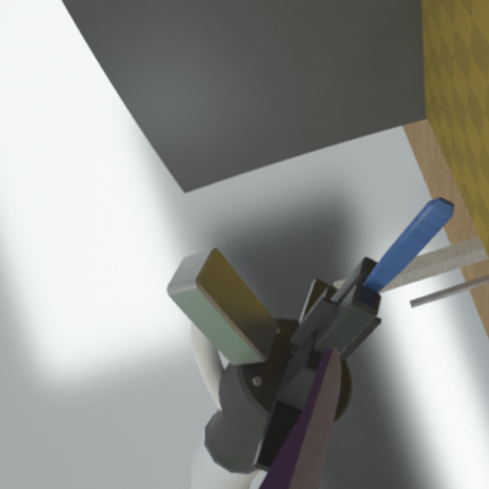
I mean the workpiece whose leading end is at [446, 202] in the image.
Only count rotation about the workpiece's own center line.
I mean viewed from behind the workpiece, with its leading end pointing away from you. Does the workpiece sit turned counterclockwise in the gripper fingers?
no
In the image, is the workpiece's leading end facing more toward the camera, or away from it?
toward
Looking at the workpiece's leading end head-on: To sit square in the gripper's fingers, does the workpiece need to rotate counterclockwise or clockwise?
clockwise
